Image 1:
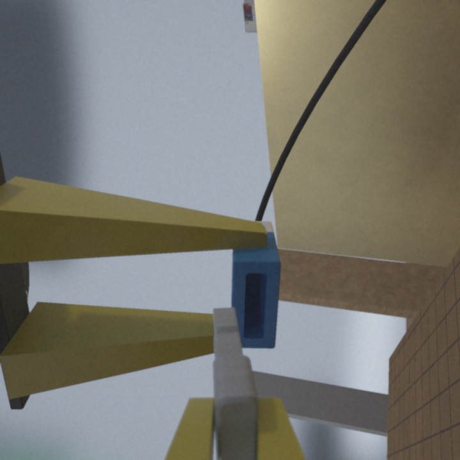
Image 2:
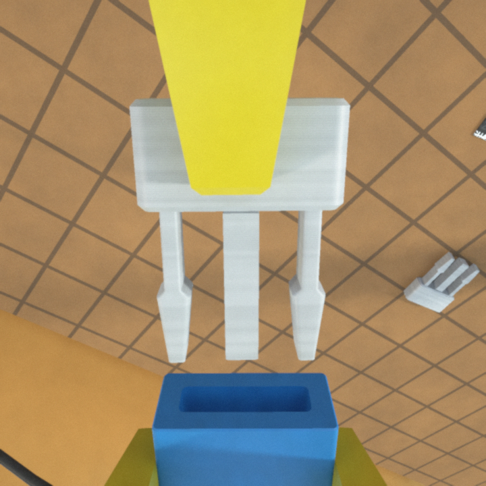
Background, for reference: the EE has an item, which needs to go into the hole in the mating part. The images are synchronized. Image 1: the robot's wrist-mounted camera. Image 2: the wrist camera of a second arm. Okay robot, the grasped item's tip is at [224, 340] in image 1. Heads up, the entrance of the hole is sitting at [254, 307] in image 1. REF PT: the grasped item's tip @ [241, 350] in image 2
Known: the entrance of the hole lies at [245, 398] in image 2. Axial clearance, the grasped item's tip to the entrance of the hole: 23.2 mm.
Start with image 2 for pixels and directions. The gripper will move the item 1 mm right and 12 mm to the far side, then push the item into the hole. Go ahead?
Not yet. Swing the item's tail end 6° to the near side, pivoting on its tip. Then make that move, and guide it straight in.
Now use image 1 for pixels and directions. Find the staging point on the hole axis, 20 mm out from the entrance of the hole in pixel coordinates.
[257, 337]
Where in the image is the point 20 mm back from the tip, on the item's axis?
[229, 380]
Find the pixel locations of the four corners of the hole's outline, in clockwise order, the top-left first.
[245, 273], [267, 273], [263, 338], [243, 338]
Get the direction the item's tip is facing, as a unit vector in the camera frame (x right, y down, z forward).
[-0.09, -0.38, 0.92]
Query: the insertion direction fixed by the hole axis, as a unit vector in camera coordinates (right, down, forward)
[0.01, -0.38, 0.93]
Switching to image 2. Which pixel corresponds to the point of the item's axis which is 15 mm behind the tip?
[241, 277]
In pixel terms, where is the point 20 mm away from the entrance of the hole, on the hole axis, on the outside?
[244, 327]
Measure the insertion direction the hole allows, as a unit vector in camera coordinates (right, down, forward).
[0.00, 0.91, 0.41]
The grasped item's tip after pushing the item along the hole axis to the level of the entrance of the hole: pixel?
[242, 439]
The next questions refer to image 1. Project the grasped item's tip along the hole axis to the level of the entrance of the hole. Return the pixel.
[225, 305]
